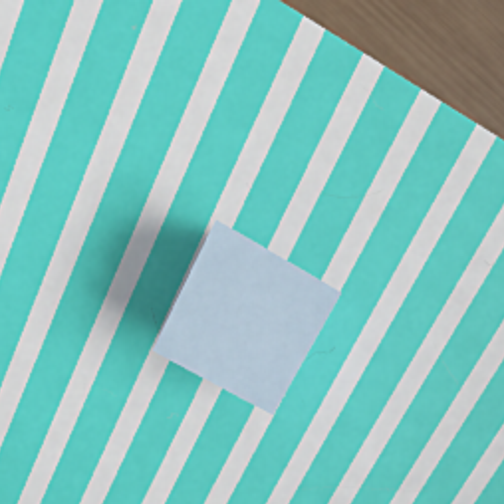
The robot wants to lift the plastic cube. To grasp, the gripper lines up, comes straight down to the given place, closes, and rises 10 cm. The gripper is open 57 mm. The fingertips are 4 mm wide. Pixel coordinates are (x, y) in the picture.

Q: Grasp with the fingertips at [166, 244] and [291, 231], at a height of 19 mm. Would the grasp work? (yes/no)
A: no
